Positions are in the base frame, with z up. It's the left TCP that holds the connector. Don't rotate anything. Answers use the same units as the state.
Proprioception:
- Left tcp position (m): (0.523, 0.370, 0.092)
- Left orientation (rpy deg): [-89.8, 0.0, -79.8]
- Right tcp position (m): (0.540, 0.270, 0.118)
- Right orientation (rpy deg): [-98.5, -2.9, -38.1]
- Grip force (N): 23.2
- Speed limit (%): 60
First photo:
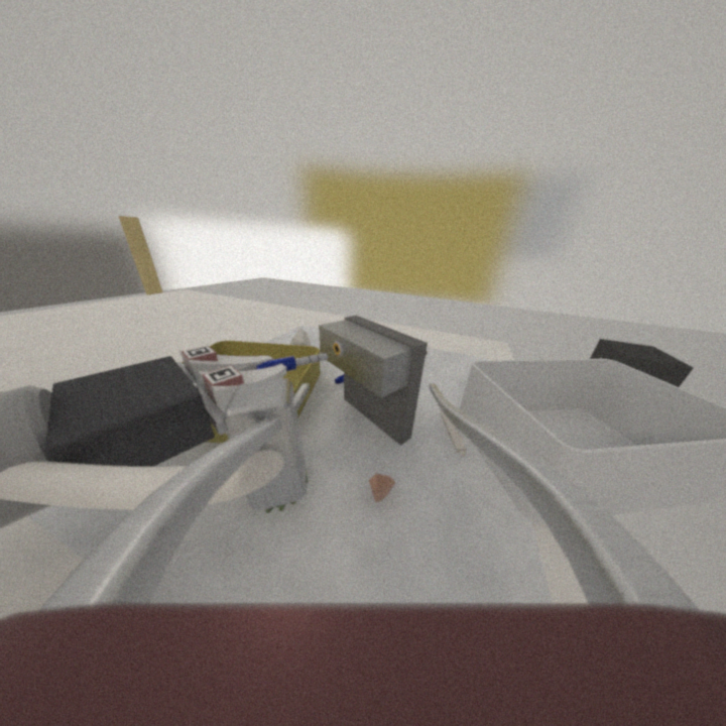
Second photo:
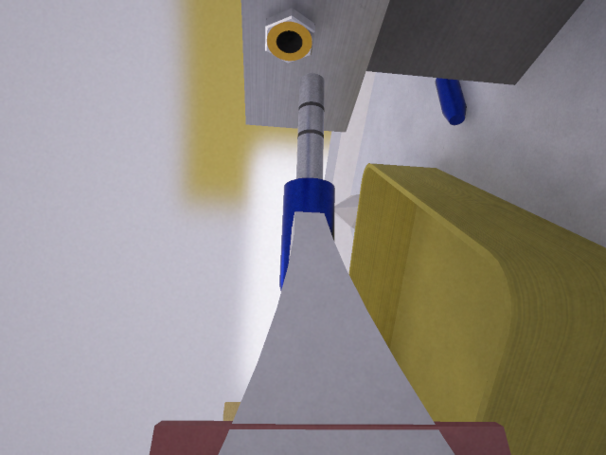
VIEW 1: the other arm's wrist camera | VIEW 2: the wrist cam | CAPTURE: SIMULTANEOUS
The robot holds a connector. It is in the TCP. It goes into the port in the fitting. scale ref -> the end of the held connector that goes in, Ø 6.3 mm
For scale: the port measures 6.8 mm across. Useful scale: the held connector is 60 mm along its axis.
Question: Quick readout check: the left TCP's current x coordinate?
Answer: 0.523
